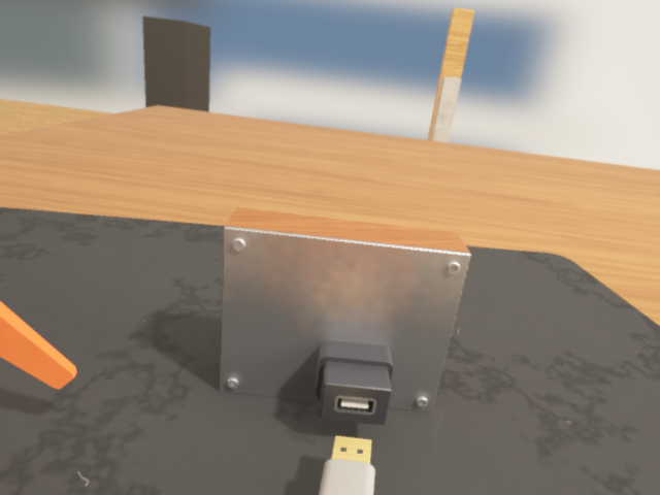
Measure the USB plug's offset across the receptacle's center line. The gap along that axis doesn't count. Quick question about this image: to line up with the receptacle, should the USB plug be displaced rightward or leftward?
It should be displaced rightward.

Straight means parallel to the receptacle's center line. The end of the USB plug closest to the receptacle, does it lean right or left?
It leans right.

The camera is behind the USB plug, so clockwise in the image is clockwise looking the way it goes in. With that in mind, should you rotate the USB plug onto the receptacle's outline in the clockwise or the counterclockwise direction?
Rotate it in the clockwise direction.

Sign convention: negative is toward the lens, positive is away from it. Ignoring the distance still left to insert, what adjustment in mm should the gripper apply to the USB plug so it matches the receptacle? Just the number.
-4

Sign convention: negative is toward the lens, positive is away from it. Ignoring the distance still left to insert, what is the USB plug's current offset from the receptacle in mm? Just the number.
4

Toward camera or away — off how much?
4 mm away from the camera.
